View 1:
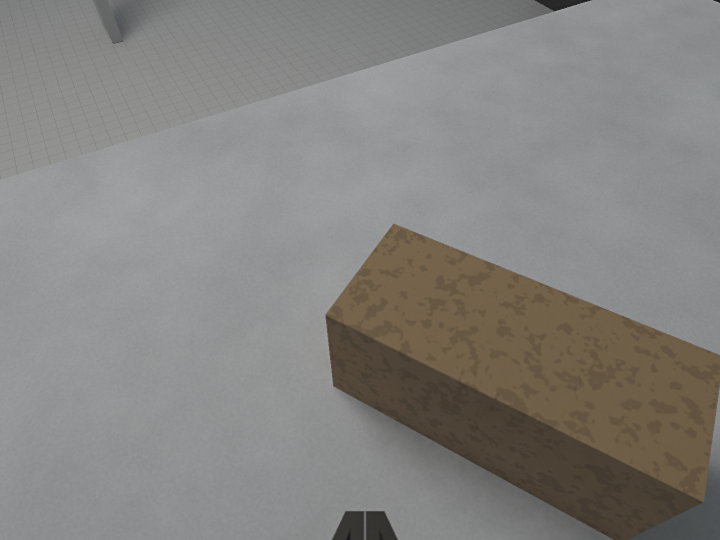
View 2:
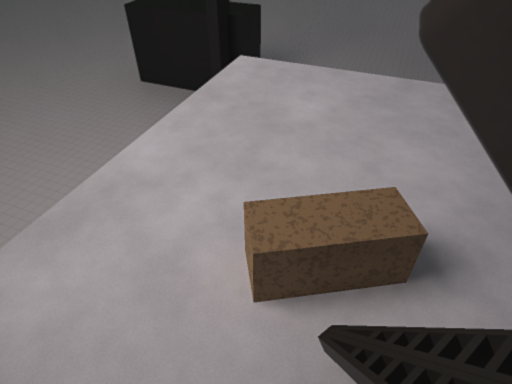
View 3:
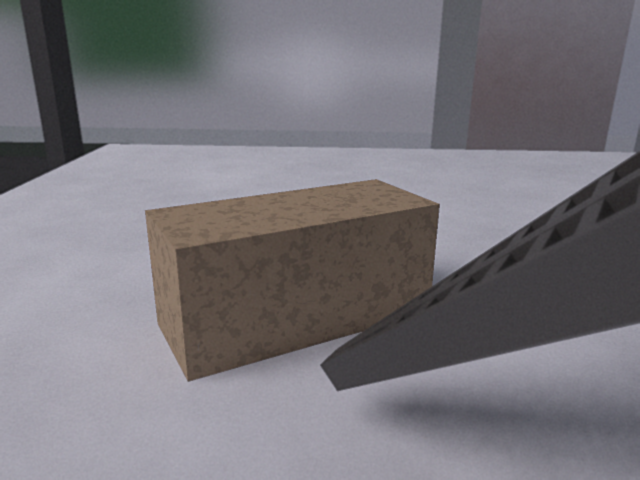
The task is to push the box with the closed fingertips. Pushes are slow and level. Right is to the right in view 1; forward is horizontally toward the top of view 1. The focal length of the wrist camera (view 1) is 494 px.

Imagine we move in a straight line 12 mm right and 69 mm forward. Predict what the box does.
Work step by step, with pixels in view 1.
The push goes from (365, 525) to (402, 278).
In view 1, it goes mostly up.
The center of mass is at (499, 373). Projected to the push's height, it's at (495, 383).
The push's line passes left of the center of mass.
Pushing up, left of the center of mass, turns it clockwise.
Answer: It slides, and turns clockwise by about 40° (seen from above).
